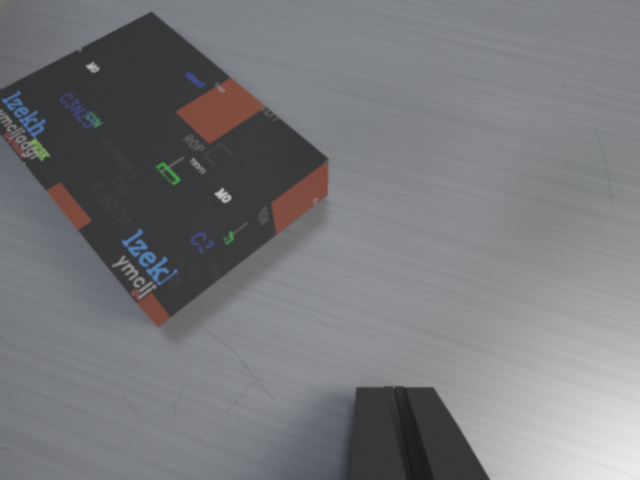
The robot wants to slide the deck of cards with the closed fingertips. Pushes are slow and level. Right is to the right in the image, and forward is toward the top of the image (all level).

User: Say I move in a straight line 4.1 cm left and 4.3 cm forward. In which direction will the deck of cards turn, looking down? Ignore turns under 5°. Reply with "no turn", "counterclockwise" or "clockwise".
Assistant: no turn

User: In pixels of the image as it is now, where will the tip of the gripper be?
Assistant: [229, 229]

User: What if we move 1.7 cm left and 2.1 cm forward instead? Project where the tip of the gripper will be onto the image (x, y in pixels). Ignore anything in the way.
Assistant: [318, 305]

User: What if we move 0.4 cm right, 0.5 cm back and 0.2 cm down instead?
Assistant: [410, 421]
